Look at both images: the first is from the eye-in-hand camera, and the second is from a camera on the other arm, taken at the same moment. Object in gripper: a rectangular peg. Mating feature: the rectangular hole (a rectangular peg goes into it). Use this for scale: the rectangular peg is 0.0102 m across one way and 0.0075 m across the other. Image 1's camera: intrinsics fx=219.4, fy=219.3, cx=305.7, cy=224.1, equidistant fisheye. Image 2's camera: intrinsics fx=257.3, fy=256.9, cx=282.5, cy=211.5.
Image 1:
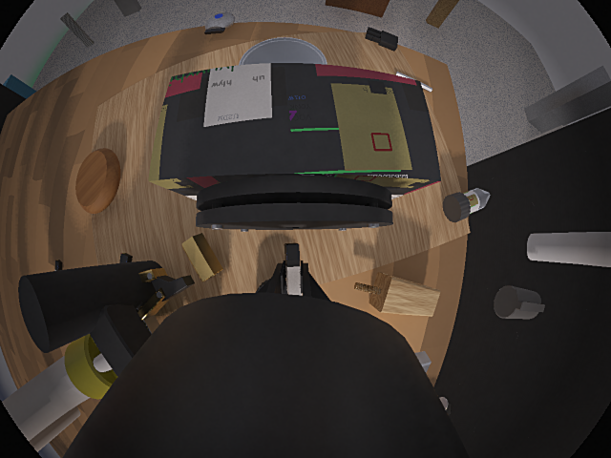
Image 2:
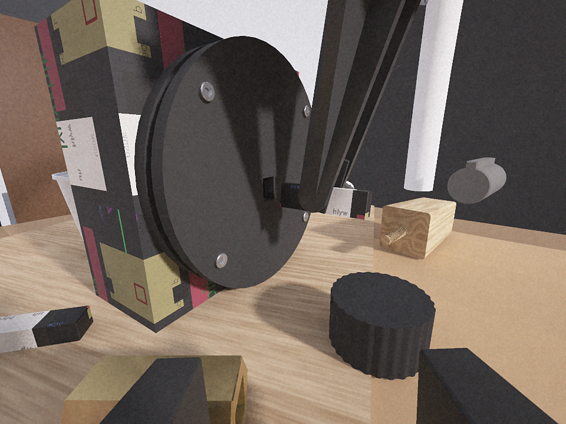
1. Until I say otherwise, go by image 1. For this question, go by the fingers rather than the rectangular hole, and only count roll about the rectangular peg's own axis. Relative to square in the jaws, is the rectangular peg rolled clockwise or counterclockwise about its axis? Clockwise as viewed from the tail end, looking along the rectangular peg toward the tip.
clockwise
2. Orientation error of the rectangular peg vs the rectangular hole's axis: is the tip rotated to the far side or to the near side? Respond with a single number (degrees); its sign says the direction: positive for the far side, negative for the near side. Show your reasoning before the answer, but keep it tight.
If it were straight, the rectangular peg would be seen about 92° from end-on
It's seen about 93° from end-on
Its tail end leans 93 - 92 = 1° to the far side, so its tip points to the near side
Answer: -1
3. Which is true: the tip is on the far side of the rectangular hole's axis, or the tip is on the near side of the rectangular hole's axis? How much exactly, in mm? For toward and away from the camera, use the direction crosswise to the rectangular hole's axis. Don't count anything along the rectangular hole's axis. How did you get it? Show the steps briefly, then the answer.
Image 1: tip at (291, 243), rectangular hole at (292, 227)
Image 2: tip at (284, 194), rectangular hole at (268, 189)
Let g be the gap along the axis, d the offset away from image 1's camera, and s the offset to the right in image 1
s ≈ -1.0 mm
In image 1 it looks 9.4 mm out along the axis: 1.0 g + 0.04 d = 9.4
In image 2 it looks 1.6 mm across the axis (down is positive): 0.97 d - 0.22 s = 1.6
Solving: g = 9.3 mm, d = 1.4 mm
Answer: 1.4 mm to the far side
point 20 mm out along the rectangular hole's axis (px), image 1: (293, 261)
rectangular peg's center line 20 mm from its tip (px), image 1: (293, 276)
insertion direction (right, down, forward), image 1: [-0.01, -1.00, 0.05]
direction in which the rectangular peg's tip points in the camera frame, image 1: [-0.05, -1.00, 0.02]
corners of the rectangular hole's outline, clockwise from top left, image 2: (263, 178), (273, 176), (273, 198), (263, 202)
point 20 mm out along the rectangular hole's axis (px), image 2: (307, 193)
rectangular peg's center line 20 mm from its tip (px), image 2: (328, 199)
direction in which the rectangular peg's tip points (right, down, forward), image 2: [-0.87, -0.14, 0.48]
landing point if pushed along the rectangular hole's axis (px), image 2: (267, 192)
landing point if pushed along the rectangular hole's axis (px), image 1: (291, 227)
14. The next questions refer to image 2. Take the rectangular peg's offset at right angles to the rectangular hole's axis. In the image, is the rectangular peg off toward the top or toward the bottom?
Bottom
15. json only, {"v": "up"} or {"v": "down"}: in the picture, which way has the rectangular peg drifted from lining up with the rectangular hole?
{"v": "down"}
